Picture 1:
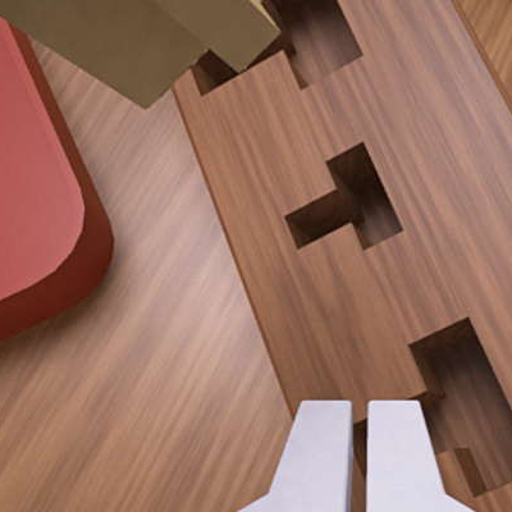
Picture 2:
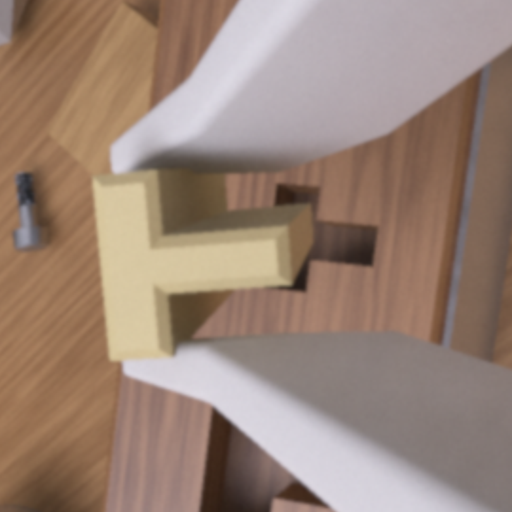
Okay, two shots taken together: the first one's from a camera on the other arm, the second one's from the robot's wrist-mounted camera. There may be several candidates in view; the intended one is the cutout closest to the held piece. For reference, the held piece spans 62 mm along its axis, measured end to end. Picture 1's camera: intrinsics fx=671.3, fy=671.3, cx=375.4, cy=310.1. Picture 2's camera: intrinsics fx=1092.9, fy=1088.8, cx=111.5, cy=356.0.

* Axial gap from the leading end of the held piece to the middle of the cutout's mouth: 57 mm

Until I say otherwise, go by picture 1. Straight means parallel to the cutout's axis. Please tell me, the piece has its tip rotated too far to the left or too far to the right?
Too far to the right.

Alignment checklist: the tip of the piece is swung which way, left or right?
right
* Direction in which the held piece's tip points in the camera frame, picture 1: [0.44, 0.21, 0.87]
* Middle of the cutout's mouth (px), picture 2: [321, 240]
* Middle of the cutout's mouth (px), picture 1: [336, 209]
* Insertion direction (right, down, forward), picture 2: [0.34, -0.05, 0.94]
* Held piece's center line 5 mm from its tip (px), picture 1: [169, 23]

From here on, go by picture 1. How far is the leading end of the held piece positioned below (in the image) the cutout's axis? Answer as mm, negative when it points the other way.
-2

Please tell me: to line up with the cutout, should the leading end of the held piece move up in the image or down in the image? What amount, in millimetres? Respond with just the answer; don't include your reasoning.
2 mm down
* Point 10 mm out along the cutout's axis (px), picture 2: [313, 238]
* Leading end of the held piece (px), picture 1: [197, 47]
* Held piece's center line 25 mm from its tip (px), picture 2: [231, 238]

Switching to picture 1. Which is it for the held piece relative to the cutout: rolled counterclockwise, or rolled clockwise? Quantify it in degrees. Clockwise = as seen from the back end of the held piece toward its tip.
10° counterclockwise

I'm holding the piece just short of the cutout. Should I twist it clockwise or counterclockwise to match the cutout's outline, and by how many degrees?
Clockwise, 10 degrees.

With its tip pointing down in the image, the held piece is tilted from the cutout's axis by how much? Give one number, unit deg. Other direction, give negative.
2

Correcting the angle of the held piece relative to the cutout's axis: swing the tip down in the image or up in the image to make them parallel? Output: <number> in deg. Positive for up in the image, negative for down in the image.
2
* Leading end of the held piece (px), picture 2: [249, 227]
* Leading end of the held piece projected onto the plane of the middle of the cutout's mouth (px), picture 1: [343, 201]
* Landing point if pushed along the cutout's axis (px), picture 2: [311, 244]
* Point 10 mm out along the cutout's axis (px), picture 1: [318, 192]
